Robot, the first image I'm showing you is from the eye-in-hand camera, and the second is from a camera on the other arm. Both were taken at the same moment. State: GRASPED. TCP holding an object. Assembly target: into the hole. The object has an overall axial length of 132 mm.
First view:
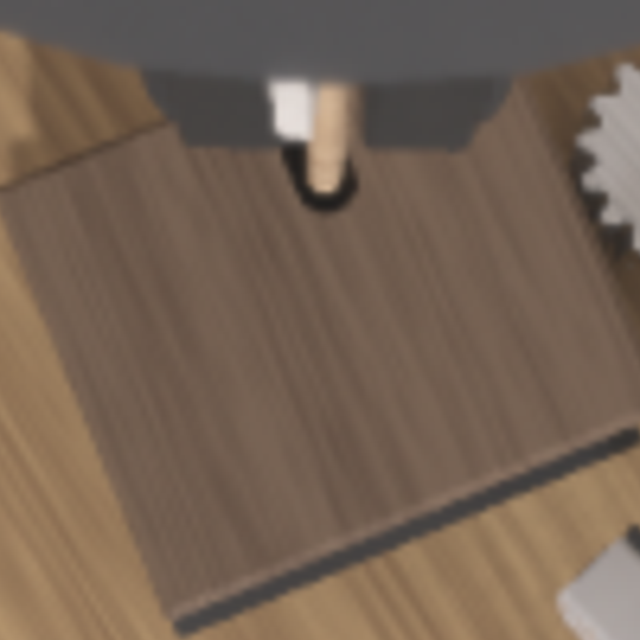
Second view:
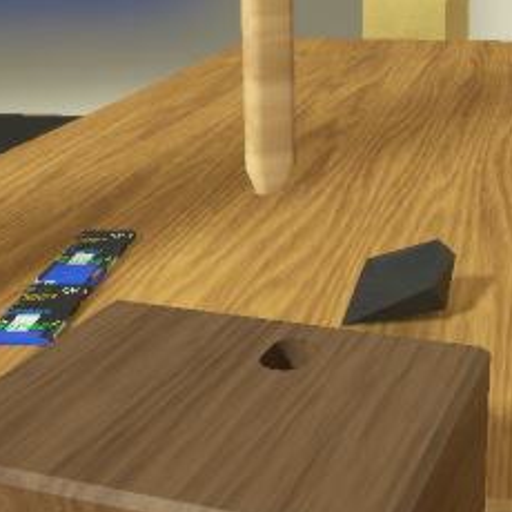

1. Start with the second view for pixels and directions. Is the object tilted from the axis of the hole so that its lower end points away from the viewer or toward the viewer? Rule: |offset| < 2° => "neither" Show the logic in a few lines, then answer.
If it were straight, the object would be seen about 75° from end-on
It's seen about 75° from end-on
Its top leans 75 - 75 = 0°
Answer: neither
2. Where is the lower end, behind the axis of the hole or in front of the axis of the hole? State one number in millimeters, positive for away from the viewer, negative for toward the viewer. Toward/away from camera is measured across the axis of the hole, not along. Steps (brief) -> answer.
Lower end at (271, 191), hole at (289, 353)
Gap along the axis ≈ 29.0 mm
Pushed straight in, it lands at (275, 364)
Its miss has a component of 10.0 px toward the viewer
Scale that way ≈ 2.51 px/mm
Offset = 10.0 / 2.51 = 4.0 mm
Answer: -4.0
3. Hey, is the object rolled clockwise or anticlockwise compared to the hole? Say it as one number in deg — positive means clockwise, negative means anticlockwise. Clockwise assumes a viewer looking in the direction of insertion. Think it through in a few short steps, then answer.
Across its lower end, its midline runs from (257, 193) to (284, 188)
Matched to the hole, that would run from (265, 195) to (277, 187)
So it's rolled about 34° clockwise
Answer: 34
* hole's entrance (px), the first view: (319, 166)
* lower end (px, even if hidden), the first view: (328, 162)
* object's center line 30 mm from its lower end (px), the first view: (329, 112)
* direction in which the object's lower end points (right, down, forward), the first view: [0.00, 0.10, 0.99]
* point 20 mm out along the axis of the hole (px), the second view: (287, 238)
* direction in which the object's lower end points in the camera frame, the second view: [0.01, 0.96, 0.27]
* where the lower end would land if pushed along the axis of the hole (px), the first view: (327, 200)
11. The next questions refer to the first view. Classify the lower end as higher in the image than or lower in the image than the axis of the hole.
lower
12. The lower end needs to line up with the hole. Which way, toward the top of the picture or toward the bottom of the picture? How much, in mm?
up, 4.5 mm
